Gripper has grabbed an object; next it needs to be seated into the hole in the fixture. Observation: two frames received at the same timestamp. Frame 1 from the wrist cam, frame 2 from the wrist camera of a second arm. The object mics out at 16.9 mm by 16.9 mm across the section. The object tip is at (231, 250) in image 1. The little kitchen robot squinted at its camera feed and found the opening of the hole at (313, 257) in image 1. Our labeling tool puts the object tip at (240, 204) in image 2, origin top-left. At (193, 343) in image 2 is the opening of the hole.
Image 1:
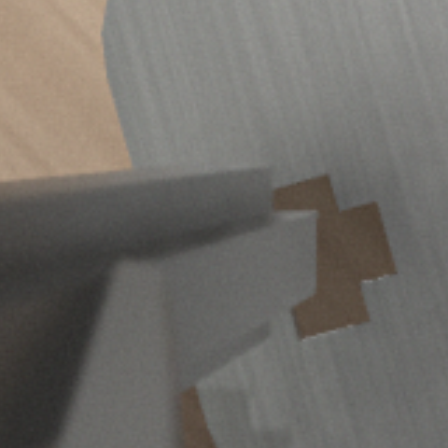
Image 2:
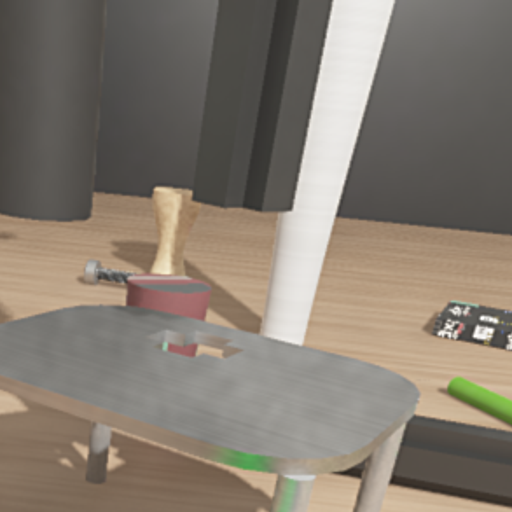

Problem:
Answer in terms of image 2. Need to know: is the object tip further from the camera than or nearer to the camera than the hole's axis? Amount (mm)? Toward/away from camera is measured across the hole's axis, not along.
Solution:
Further, 1.0 mm
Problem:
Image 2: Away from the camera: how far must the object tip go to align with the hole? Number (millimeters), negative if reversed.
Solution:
-1.0
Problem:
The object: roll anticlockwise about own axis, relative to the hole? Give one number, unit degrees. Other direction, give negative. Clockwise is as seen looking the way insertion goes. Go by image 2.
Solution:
-17.2
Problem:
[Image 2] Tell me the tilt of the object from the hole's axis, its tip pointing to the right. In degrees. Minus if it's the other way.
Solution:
0.0
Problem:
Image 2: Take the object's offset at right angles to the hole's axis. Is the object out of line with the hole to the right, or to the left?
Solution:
right
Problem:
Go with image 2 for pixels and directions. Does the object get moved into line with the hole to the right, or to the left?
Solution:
left
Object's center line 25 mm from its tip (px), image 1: (166, 272)
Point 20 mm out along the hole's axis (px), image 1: (279, 273)
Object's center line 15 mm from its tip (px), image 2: (256, 109)
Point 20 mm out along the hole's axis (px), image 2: (210, 234)
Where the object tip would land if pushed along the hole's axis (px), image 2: (217, 345)
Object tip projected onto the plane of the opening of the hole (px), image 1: (280, 233)
